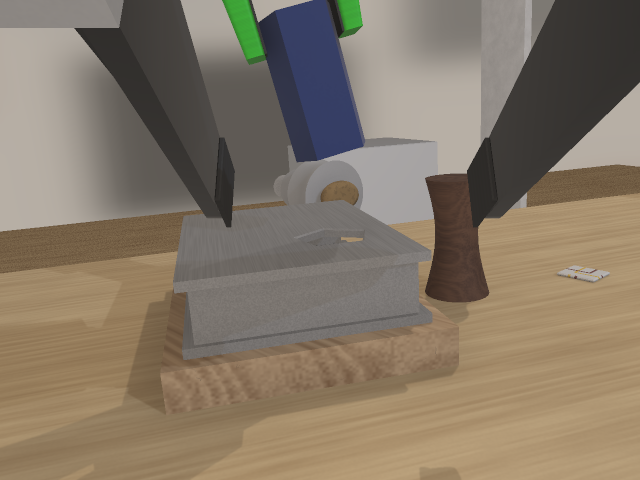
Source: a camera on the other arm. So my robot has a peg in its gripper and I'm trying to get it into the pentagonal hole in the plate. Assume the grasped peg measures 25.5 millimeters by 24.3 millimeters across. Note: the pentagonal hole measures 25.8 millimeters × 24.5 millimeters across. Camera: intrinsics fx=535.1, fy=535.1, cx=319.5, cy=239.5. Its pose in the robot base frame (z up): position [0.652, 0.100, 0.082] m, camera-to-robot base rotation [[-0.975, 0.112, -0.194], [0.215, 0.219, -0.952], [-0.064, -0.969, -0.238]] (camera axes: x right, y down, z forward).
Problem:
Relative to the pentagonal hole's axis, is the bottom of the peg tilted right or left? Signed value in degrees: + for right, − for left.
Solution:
12

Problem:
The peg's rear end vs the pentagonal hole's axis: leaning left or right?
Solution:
Left

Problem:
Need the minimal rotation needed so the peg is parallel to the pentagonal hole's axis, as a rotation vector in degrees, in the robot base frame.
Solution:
[-2, -12, 0]

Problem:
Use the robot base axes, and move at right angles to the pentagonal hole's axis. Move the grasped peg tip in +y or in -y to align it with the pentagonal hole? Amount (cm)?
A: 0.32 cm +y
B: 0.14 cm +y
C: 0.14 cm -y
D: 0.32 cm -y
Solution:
D

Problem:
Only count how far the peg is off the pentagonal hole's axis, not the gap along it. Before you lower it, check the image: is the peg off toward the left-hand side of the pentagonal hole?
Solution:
No

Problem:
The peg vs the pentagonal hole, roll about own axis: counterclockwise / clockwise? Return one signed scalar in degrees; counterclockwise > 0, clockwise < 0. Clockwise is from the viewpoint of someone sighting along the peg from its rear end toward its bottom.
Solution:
-2

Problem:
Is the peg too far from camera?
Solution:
No

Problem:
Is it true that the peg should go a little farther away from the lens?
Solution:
Yes

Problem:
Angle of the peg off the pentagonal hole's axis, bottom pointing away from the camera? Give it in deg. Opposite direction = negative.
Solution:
1

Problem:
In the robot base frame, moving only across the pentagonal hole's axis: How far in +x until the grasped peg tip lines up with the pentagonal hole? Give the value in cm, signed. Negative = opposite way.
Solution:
0.15

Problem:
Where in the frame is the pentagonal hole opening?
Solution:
(332, 235)

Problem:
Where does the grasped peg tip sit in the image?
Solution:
(333, 152)

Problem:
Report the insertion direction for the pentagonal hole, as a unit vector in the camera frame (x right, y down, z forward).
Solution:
[0.06, 0.97, 0.24]

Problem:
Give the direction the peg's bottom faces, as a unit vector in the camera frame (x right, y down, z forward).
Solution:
[0.27, 0.93, 0.24]

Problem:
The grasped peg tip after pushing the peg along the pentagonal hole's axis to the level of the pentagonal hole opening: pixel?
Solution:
(338, 237)

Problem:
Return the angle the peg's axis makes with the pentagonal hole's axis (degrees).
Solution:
12
